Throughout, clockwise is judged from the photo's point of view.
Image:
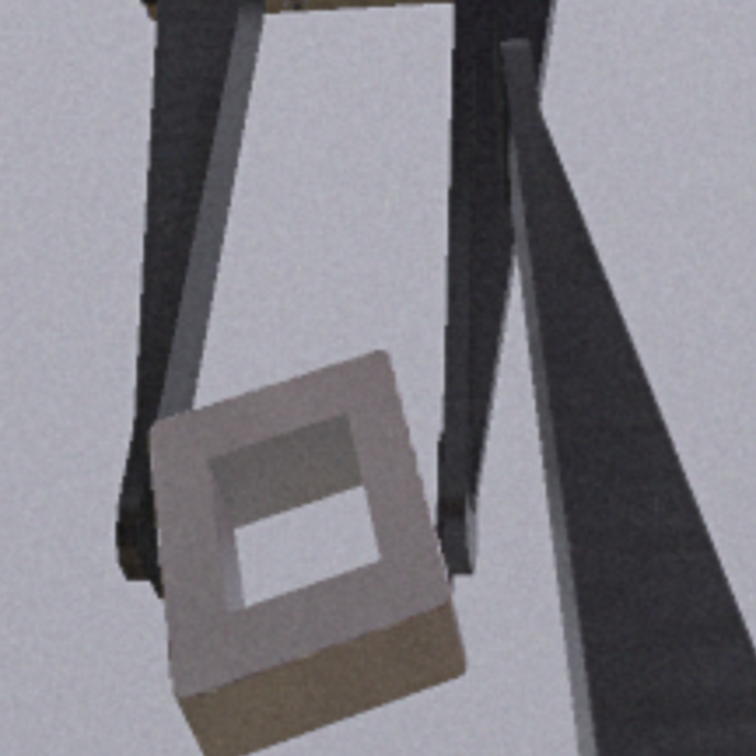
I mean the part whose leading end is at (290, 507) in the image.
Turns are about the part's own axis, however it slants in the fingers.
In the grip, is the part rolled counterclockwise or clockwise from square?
Counterclockwise
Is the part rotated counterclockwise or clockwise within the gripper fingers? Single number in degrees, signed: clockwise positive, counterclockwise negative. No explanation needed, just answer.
-17
